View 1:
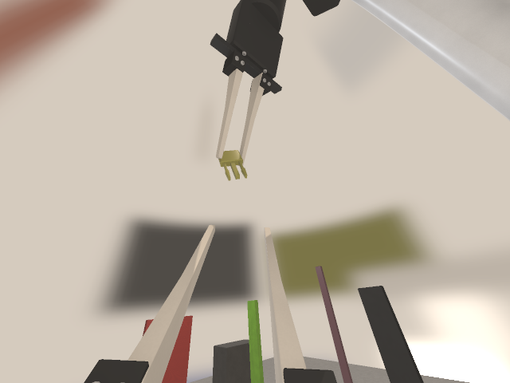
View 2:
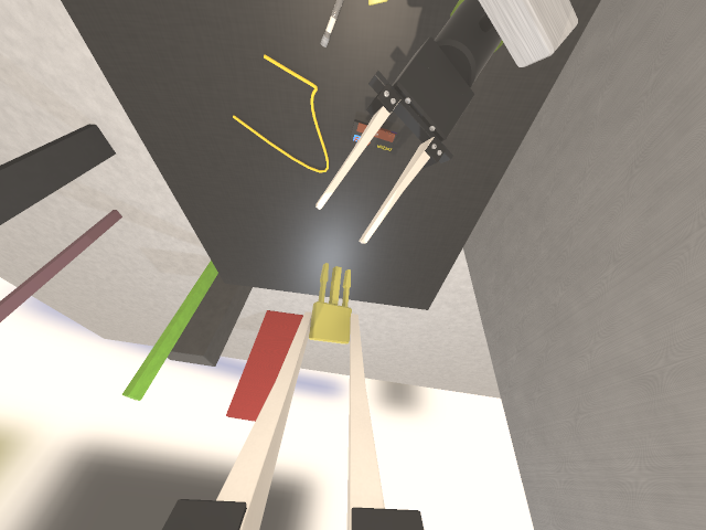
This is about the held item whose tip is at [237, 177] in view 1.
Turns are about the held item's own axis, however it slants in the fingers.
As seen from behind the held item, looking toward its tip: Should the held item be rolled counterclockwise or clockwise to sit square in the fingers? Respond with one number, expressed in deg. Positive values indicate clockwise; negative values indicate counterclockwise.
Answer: -30.0
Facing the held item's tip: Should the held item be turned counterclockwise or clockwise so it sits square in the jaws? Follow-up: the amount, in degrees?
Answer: clockwise, 30.0°
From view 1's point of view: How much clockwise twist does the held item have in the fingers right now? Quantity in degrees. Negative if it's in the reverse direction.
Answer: -30.0
